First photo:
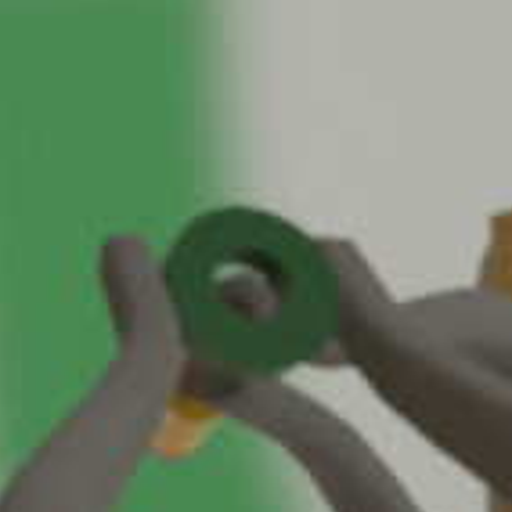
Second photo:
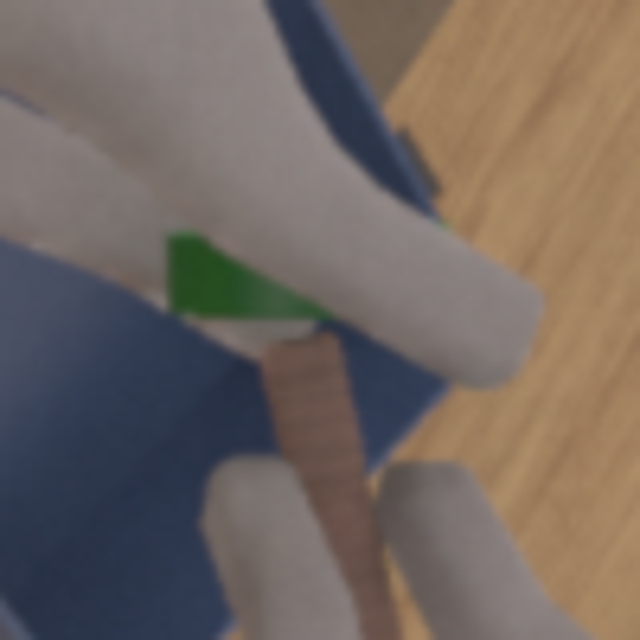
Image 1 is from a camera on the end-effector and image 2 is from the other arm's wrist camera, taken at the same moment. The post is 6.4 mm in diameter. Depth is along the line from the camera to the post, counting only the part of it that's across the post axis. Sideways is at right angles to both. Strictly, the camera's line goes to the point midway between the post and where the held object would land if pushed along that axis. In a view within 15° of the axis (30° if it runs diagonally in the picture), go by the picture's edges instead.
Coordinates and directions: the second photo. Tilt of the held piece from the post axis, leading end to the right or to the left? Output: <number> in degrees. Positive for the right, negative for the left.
-9
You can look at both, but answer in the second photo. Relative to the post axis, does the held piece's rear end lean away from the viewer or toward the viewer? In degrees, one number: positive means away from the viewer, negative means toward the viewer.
-7
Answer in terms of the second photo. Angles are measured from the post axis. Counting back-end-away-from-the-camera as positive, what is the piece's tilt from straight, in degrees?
-7 degrees
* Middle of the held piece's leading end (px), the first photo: (237, 299)
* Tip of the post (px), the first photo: (233, 313)
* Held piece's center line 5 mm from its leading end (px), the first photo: (249, 287)
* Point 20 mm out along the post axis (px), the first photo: (254, 273)
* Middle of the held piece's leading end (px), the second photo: (307, 307)
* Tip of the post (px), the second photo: (296, 338)
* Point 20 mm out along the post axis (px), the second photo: (246, 108)
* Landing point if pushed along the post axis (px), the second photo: (313, 335)
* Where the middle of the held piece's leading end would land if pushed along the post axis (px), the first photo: (235, 303)
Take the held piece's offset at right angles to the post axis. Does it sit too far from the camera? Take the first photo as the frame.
Yes.
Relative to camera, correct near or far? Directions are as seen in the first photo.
Near
